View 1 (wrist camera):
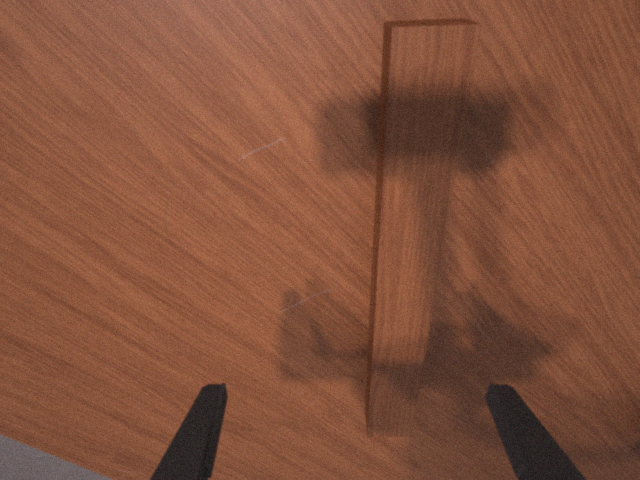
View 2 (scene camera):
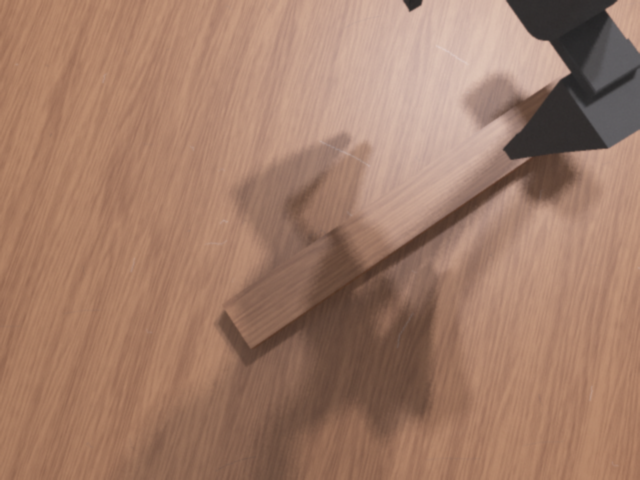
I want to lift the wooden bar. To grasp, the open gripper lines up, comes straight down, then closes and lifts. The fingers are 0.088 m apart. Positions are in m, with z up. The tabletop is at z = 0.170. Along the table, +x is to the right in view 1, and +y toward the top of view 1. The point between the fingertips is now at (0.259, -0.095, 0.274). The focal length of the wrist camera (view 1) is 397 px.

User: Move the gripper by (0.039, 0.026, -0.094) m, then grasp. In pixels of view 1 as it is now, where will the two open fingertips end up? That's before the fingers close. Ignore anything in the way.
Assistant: (333, 191) and (508, 192)

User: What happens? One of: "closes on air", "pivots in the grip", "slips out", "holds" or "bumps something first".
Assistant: holds

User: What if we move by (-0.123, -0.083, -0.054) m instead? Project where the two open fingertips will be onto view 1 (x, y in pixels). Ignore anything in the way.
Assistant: (45, 397) and (201, 397)

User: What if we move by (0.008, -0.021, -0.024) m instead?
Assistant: (262, 369) and (472, 370)

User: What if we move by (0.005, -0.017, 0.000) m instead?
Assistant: (245, 418) and (488, 418)

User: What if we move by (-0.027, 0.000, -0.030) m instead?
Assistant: (173, 324) and (393, 324)
